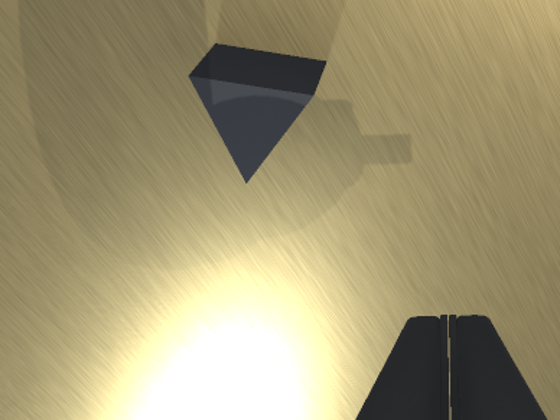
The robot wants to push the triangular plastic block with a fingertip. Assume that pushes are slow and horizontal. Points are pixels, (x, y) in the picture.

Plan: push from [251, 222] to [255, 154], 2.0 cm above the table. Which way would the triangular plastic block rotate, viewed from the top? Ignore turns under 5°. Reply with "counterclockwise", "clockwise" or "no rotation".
no rotation

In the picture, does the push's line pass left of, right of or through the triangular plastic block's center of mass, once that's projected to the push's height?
Through it

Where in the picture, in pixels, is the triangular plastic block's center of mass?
[260, 100]
